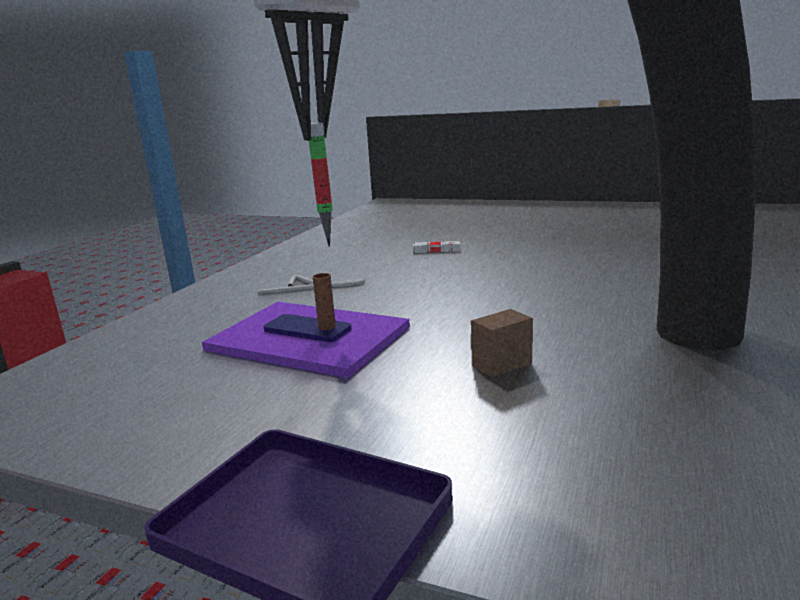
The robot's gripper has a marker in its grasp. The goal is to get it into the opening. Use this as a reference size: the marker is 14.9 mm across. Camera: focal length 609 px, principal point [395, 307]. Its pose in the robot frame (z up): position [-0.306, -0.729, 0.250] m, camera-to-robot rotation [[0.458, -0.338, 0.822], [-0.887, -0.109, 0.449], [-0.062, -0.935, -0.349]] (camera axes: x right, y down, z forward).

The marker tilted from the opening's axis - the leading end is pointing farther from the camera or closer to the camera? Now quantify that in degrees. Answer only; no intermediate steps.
farther, 1°

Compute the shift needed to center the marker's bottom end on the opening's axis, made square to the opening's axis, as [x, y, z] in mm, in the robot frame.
[-0.8, 12.4, 0.0]

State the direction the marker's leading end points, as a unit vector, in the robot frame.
[0.02, 0.00, -1.00]

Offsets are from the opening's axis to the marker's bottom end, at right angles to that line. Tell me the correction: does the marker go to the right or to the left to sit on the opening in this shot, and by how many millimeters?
To the left, 10.7 millimeters

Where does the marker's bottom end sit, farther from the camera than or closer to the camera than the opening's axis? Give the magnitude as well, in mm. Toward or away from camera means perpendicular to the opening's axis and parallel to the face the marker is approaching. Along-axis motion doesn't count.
Can't tell exactly from this view: somewhere between 11.0 mm closer and 4.0 mm farther. I'd look again from closer, or from another side.

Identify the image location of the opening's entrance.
[321, 275]

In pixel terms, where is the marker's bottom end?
[329, 246]

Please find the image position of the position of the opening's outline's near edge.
[321, 277]

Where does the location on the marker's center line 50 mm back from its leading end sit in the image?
[323, 195]

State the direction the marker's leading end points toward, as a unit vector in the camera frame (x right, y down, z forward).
[0.08, 0.93, 0.37]

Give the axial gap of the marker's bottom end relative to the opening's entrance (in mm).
30.7 mm

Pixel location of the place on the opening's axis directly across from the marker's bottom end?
[318, 245]

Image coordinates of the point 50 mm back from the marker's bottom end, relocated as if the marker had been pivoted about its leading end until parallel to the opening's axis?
[324, 195]

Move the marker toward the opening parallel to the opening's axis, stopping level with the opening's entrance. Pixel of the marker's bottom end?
[332, 276]
